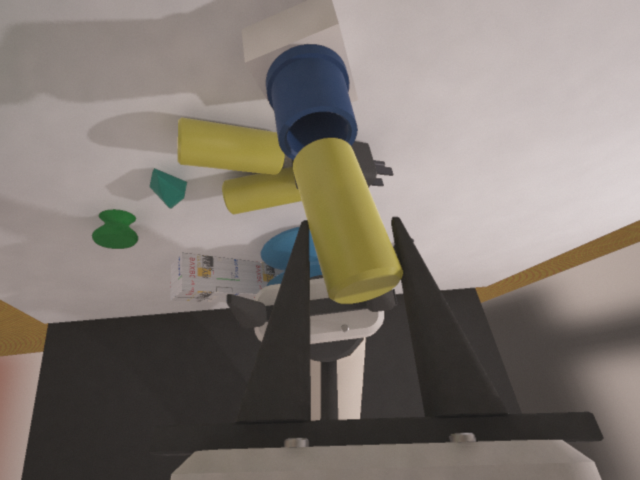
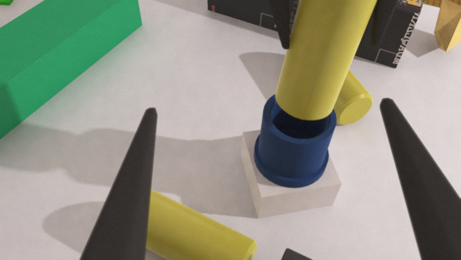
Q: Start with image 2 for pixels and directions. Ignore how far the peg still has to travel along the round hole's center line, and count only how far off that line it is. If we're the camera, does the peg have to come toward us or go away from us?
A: away from us
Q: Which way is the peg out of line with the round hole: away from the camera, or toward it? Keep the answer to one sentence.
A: It is out of line toward the camera.
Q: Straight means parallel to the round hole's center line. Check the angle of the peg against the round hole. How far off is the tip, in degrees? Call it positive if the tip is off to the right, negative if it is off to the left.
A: -4.0°
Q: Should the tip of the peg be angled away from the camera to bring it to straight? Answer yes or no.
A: yes
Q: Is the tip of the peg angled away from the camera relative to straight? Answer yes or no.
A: no
